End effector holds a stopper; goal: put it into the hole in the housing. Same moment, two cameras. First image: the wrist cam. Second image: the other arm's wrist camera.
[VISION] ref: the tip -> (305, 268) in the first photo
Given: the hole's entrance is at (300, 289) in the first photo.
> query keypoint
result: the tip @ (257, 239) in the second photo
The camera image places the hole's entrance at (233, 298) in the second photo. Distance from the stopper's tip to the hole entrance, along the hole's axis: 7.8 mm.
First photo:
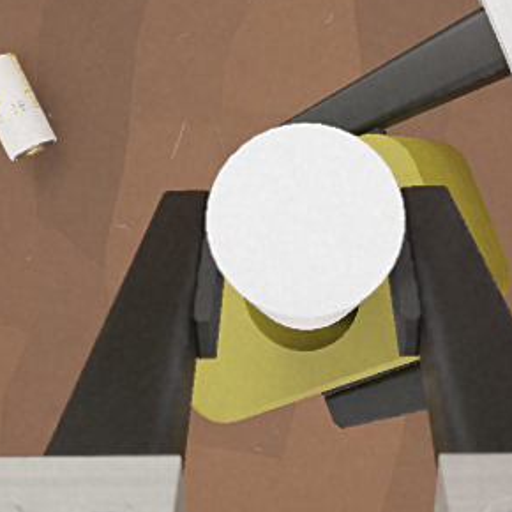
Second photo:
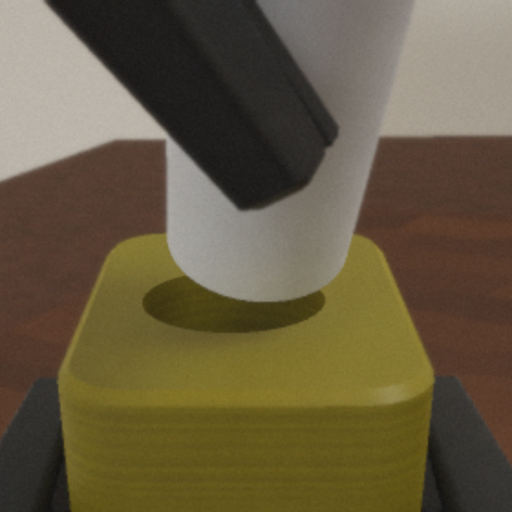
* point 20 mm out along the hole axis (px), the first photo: (247, 308)
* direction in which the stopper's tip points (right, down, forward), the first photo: [0.05, 0.17, 0.98]
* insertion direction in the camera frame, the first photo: [0.38, -0.07, 0.92]
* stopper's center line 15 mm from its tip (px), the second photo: (275, 97)
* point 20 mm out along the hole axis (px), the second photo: (231, 96)
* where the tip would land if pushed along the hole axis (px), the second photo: (256, 316)
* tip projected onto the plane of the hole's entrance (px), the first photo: (323, 262)
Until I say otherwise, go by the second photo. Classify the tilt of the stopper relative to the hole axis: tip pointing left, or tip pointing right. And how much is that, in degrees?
5° left
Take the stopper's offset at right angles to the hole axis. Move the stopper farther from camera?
Yes
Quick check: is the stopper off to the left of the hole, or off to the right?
It's off to the right.
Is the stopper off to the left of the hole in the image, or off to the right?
It's off to the right.
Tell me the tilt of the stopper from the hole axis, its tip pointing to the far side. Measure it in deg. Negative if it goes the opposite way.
23
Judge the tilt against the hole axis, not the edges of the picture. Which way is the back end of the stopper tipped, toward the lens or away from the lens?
Toward the lens
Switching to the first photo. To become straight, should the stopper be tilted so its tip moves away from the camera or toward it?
It should be tilted so its tip moves toward the camera.
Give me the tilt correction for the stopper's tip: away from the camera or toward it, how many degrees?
Toward the camera, 23°
